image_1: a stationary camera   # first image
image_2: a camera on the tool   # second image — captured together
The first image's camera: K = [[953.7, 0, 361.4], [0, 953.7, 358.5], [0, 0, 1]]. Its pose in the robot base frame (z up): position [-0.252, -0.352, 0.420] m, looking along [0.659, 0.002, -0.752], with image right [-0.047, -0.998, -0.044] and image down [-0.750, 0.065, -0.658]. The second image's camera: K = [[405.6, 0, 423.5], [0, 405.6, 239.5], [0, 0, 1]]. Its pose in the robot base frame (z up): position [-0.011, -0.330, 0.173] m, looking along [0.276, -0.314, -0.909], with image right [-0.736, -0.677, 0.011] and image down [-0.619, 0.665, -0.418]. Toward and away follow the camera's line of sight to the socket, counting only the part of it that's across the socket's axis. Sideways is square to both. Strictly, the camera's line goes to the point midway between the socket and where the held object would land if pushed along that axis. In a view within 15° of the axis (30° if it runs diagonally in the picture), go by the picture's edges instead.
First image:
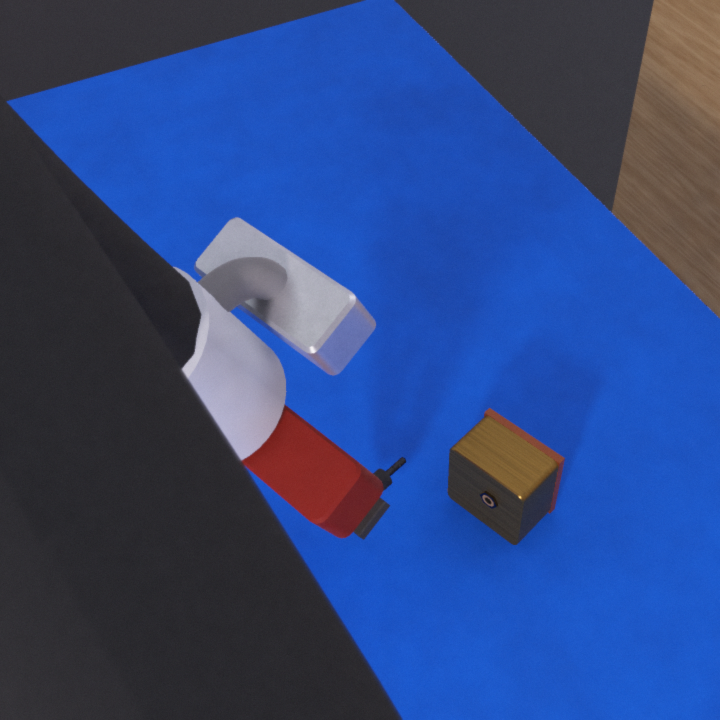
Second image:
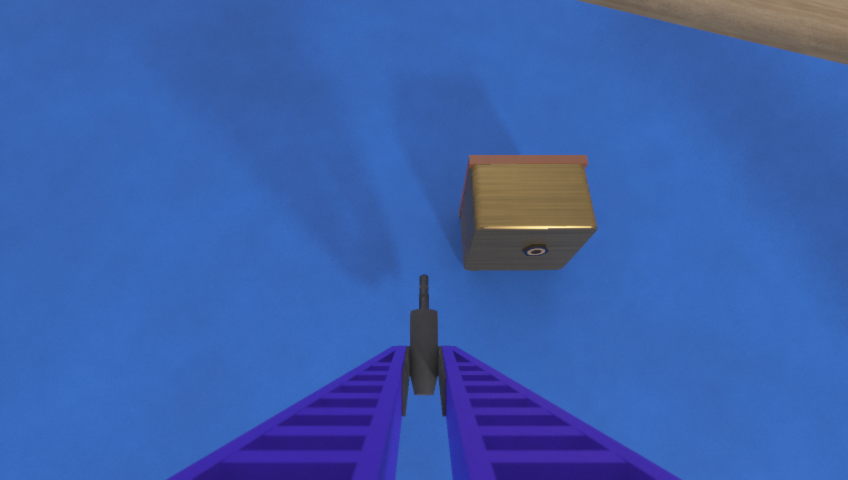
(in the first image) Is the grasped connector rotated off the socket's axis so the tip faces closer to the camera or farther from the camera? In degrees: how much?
0 deg
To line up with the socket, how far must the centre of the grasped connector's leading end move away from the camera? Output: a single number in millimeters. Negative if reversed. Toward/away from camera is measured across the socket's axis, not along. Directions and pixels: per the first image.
-14
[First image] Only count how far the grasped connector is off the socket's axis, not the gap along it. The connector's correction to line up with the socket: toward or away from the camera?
Toward
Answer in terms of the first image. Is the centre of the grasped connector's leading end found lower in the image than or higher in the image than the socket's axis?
higher
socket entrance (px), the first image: (488, 500)
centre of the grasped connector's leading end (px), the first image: (404, 459)
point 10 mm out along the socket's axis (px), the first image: (474, 513)
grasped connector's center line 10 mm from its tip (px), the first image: (390, 471)
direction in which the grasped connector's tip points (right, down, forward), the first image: [0.70, -0.56, 0.45]
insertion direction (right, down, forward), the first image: [0.69, -0.56, 0.45]
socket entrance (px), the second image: (536, 251)
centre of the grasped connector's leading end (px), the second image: (423, 275)
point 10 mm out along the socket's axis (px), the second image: (539, 275)
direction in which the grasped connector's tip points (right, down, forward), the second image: [0.00, -0.91, 0.42]
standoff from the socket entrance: 11 mm
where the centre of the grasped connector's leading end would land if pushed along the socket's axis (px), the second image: (423, 249)
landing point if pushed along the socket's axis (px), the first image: (418, 446)
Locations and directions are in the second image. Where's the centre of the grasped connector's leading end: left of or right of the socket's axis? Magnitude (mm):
43 mm left
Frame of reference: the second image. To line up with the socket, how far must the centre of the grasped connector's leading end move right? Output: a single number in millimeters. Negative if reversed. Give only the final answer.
43
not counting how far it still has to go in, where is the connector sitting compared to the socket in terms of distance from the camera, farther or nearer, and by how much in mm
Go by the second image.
nearer, 11 mm
